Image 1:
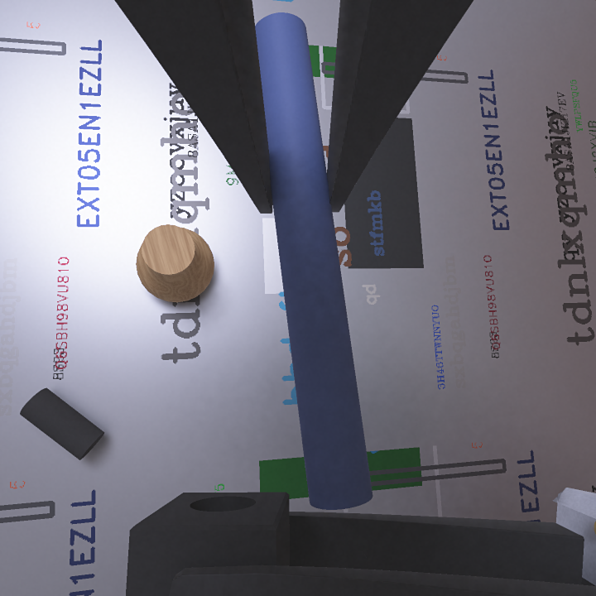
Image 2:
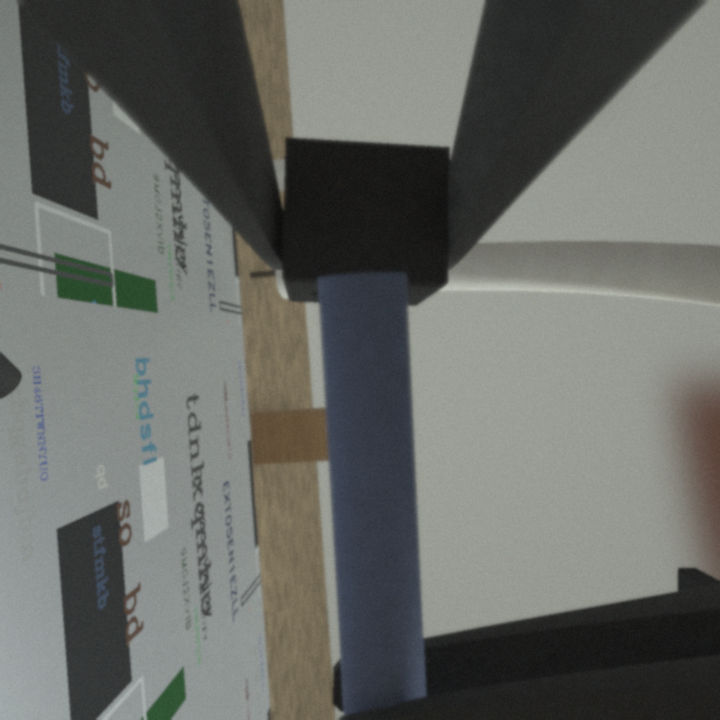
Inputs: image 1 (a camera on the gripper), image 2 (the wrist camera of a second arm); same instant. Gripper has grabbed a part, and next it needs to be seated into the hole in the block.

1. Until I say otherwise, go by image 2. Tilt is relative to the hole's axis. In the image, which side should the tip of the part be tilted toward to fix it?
Right

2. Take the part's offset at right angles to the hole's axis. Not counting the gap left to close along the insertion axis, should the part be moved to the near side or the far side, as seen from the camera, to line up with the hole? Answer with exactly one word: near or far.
far

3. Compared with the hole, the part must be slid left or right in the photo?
Left

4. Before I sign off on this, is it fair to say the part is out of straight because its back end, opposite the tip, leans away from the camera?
Yes
